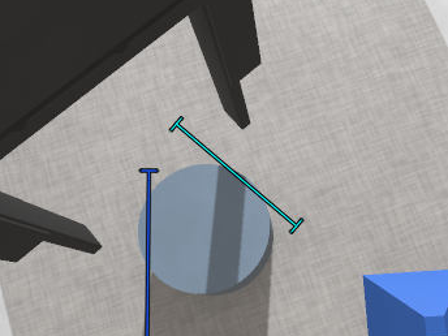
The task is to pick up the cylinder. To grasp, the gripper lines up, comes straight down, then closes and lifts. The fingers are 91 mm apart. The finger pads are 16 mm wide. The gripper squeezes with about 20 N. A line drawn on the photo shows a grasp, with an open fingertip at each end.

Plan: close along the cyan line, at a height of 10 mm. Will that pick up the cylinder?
No
